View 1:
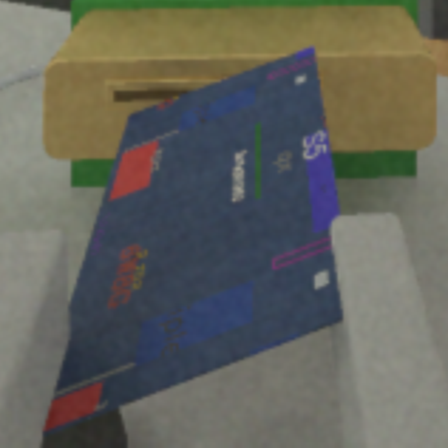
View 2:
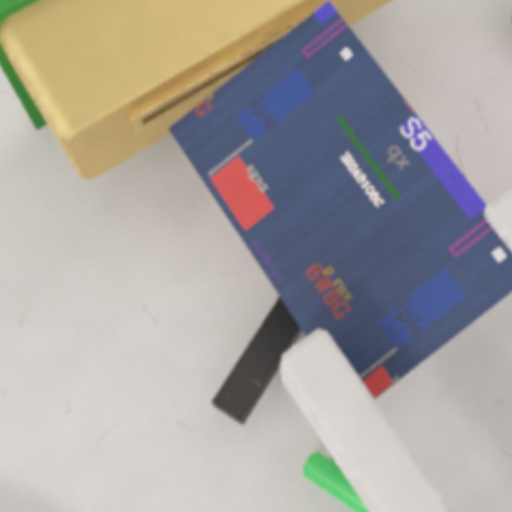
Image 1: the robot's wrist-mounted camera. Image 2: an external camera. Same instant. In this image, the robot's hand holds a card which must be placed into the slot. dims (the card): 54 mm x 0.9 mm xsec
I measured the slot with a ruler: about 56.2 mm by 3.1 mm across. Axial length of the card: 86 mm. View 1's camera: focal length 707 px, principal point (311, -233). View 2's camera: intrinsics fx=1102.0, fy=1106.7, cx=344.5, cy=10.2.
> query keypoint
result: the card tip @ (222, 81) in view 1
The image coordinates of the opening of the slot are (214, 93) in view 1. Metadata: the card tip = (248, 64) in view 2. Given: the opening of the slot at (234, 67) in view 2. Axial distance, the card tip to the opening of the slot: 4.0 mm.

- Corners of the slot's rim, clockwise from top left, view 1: (113, 90), (314, 86), (313, 97), (113, 101)
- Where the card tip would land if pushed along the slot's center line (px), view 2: (240, 53)
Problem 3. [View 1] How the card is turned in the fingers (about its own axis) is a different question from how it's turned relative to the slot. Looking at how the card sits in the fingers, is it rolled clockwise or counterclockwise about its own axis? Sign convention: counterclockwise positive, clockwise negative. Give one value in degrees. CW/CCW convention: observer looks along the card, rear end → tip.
20
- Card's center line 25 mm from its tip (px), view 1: (216, 136)
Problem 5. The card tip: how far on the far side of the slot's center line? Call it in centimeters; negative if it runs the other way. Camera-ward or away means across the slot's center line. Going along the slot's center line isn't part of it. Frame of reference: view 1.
-0.57
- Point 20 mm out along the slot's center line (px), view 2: (274, 123)
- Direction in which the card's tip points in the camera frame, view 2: [-0.57, -0.74, 0.35]
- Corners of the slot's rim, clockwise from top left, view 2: (141, 119), (321, 13), (321, 19), (143, 125)
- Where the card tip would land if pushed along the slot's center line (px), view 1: (223, 74)
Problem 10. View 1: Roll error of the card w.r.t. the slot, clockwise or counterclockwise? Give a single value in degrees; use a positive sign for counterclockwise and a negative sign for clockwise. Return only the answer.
20
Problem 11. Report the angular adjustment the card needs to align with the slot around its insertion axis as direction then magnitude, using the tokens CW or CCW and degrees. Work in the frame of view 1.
CW 20
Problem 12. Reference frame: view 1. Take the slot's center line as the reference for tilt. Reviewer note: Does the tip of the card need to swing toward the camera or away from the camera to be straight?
The tip needs to swing 5° away from the camera.
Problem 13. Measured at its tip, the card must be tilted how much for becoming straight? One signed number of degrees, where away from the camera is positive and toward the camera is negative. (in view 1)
+5°
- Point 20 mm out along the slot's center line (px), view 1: (208, 130)
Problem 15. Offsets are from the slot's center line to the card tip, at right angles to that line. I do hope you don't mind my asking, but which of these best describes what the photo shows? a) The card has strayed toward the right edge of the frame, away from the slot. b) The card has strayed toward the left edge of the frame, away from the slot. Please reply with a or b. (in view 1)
a
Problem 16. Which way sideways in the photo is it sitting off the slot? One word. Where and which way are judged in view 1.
right
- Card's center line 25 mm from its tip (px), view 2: (301, 139)
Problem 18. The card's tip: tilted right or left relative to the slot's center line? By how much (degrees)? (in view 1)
Left, 1 degree
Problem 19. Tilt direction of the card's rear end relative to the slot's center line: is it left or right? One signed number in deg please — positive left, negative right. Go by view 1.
-1
